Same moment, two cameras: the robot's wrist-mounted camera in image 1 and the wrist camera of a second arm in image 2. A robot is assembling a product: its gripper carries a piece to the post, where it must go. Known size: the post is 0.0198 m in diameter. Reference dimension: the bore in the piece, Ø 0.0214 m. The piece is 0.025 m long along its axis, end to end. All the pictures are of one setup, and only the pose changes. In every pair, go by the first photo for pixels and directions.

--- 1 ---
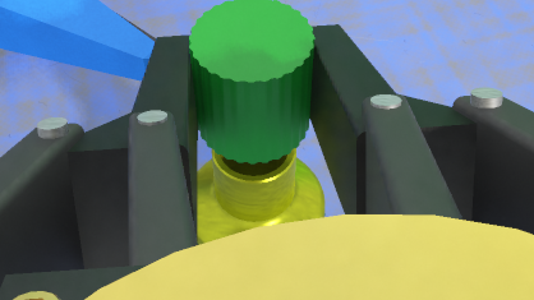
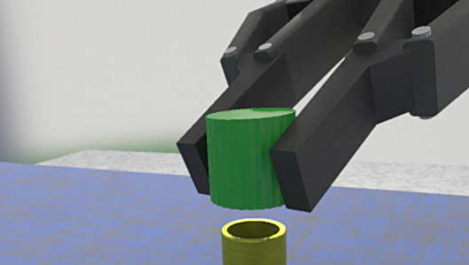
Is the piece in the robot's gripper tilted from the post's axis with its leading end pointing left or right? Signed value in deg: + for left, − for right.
0.0
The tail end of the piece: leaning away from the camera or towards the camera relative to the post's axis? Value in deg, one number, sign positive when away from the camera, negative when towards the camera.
0.0
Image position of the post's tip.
x=253, y=147
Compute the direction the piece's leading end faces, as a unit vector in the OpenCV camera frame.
[0.05, 0.70, 0.71]

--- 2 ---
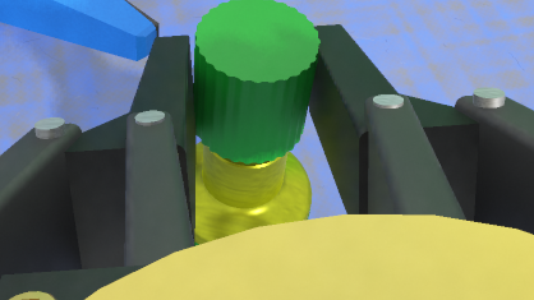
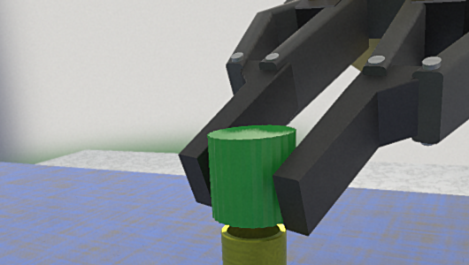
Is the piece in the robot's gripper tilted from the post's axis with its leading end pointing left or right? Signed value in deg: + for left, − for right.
+0.2
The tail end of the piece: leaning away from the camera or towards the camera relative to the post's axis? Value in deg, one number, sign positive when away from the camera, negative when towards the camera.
+0.1
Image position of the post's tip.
x=247, y=132
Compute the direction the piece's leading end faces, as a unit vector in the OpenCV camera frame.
[-0.04, 0.70, 0.71]

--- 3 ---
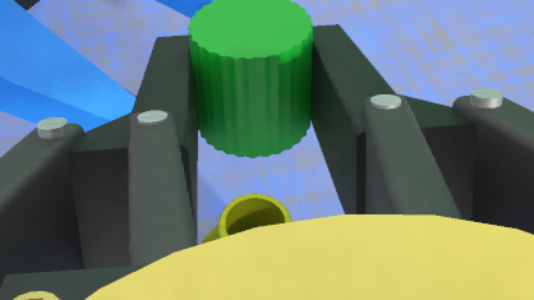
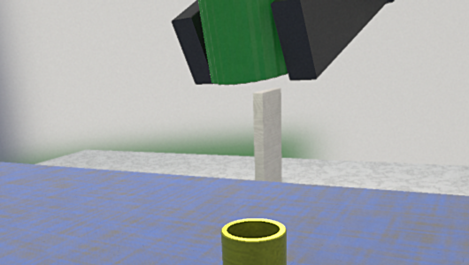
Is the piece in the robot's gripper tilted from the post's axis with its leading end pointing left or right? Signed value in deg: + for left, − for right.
-0.7
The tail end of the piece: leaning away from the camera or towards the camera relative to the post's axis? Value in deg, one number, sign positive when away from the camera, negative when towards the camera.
+10.3
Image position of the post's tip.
x=255, y=223
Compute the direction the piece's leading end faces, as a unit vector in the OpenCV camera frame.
[0.06, 0.82, 0.57]

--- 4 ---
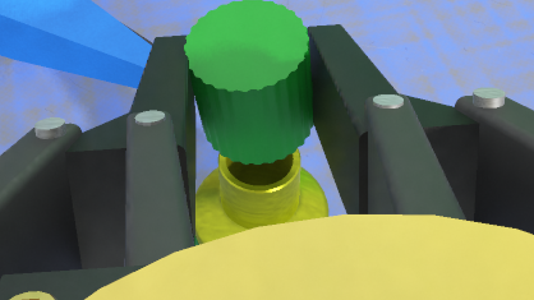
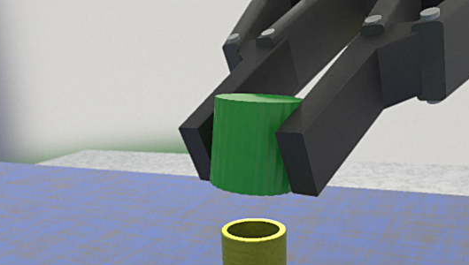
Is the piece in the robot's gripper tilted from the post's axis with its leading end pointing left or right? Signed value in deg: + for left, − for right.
-5.2
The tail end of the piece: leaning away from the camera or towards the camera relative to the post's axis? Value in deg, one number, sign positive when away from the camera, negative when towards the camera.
-3.9
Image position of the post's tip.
x=259, y=158
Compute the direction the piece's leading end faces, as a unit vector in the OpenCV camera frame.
[0.15, 0.65, 0.75]
